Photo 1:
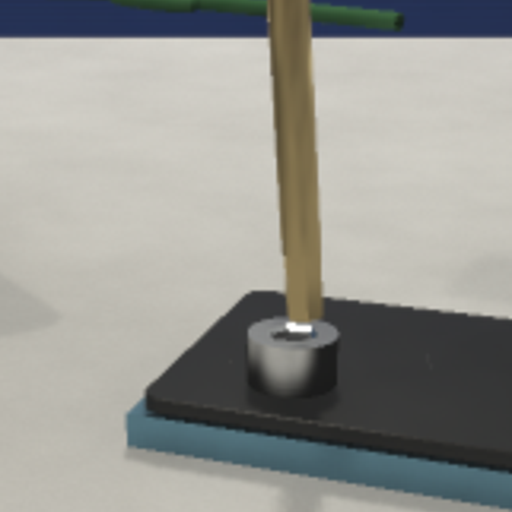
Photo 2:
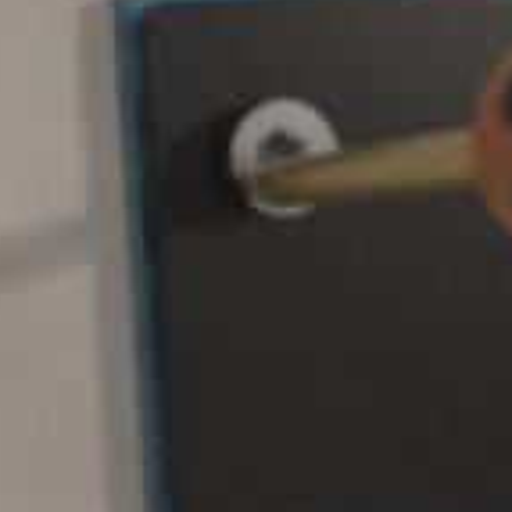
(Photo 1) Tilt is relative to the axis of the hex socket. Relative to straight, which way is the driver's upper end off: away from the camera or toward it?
Its upper end is off toward the camera.
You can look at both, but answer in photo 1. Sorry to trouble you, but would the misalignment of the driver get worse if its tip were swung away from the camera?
Yes
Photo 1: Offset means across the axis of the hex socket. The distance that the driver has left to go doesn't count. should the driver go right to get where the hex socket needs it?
no
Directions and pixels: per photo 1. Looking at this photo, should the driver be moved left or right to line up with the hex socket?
It should be moved left.
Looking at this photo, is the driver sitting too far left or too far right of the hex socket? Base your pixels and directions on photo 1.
It's sitting too far right.
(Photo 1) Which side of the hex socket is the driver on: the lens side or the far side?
the lens side
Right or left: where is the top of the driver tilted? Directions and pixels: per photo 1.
left
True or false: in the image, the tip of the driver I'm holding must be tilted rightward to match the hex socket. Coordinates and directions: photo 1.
False
